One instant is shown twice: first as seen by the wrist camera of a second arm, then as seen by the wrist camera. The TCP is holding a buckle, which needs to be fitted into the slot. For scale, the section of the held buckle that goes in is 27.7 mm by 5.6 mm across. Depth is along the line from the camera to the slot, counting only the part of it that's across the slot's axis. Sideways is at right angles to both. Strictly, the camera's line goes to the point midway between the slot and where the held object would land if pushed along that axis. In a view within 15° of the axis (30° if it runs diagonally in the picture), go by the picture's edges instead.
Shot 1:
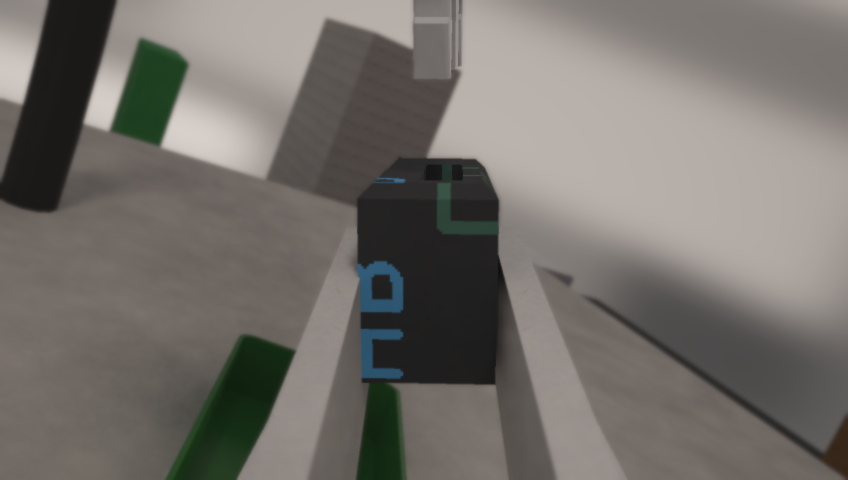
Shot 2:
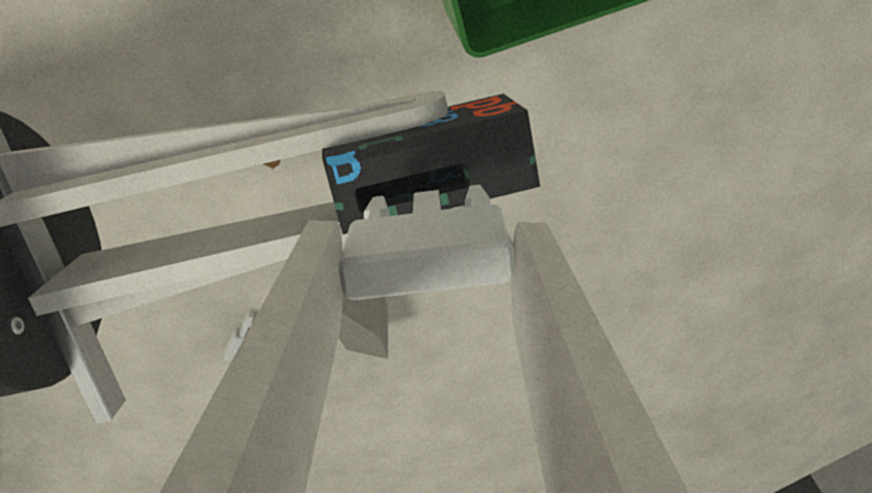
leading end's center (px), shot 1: (440, 71)
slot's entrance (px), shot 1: (443, 171)
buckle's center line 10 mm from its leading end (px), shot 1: (440, 9)
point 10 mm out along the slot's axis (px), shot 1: (443, 111)
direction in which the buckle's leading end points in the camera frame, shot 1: [0.00, 0.95, 0.31]
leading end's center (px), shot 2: (427, 202)
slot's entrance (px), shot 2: (412, 188)
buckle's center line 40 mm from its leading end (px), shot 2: (427, 272)
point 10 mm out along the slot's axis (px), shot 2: (417, 199)
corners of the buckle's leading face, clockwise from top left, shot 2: (372, 197), (481, 184), (483, 207), (375, 220)
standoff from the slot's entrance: 16.6 mm
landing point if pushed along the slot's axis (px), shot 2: (419, 183)
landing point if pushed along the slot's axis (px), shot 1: (439, 170)
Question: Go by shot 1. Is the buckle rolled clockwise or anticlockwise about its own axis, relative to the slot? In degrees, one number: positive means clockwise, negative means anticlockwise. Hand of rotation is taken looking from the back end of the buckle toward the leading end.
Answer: 5
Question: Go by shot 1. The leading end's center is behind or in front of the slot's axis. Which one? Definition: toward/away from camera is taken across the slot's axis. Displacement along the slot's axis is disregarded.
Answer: behind
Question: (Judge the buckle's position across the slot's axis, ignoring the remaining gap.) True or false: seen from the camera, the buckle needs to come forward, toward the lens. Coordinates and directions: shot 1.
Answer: True
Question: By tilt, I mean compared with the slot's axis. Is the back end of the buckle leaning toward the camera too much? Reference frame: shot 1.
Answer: Yes
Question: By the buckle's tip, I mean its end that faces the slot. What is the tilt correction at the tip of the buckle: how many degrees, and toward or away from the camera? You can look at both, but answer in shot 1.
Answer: 7° toward the camera
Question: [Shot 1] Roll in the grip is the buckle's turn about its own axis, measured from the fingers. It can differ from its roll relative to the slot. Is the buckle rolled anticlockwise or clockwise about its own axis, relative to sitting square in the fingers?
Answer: anticlockwise
